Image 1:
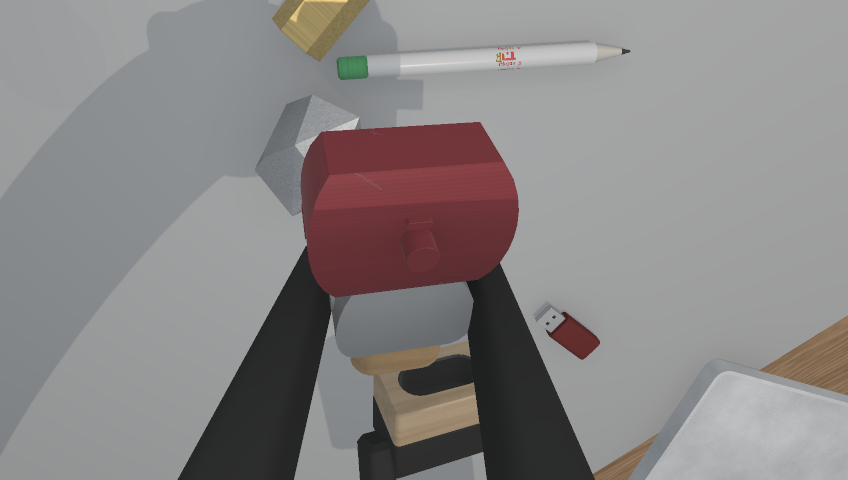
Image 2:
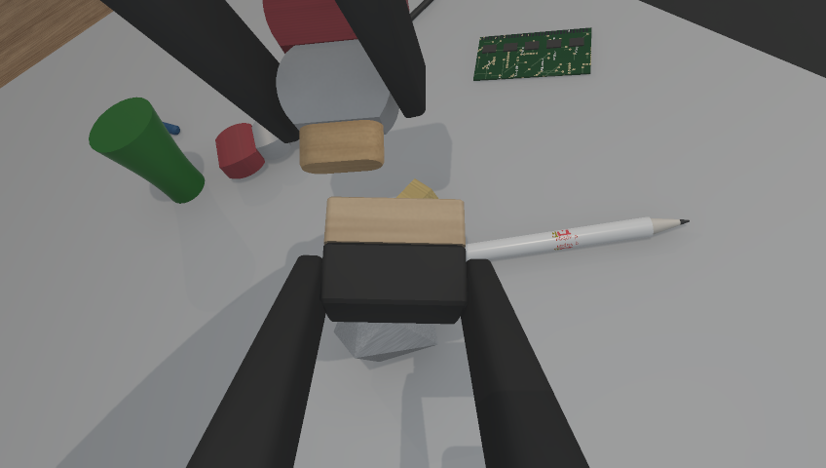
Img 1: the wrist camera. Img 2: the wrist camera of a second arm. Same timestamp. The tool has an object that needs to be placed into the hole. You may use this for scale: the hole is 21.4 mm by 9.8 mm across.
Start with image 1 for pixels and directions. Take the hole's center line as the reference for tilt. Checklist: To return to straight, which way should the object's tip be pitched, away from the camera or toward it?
The tip should be pitched 12° toward the camera.

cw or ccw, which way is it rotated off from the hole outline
cw

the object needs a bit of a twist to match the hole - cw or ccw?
ccw

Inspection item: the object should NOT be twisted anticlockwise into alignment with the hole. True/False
False

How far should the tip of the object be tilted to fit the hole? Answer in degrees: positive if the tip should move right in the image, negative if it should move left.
+2°

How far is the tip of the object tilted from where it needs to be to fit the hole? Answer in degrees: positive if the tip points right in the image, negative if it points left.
-2°

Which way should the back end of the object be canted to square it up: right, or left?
It should be canted left.

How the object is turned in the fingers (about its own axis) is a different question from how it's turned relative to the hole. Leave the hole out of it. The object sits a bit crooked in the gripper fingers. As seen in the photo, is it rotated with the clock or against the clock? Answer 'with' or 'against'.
against

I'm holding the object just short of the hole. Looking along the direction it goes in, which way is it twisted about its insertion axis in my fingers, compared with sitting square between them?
Counterclockwise

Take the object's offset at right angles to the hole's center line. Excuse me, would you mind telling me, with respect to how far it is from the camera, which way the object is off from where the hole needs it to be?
Too near the camera

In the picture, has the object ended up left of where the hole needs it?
Yes

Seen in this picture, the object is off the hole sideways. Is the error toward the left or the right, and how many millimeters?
Toward the left, 11 mm

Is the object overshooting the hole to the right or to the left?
left
